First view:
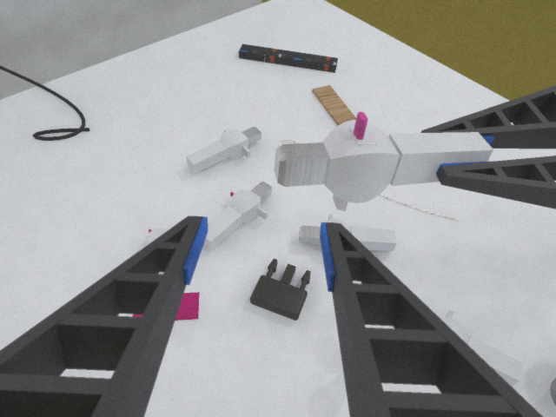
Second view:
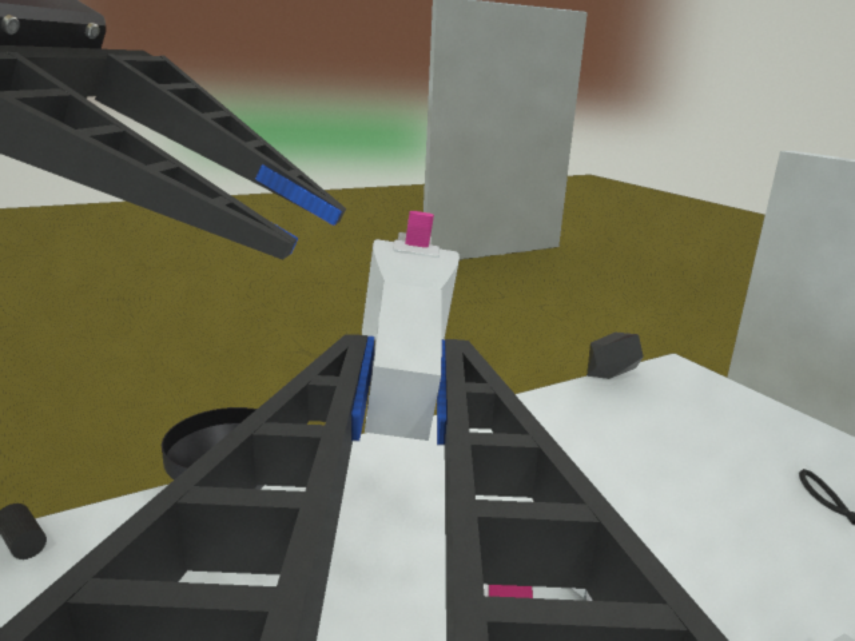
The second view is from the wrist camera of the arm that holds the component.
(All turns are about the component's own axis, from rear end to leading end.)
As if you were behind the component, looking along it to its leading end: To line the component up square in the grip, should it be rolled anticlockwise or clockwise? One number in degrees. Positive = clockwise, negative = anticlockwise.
-6
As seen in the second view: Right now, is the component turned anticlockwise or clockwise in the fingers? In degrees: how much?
Clockwise, 6°
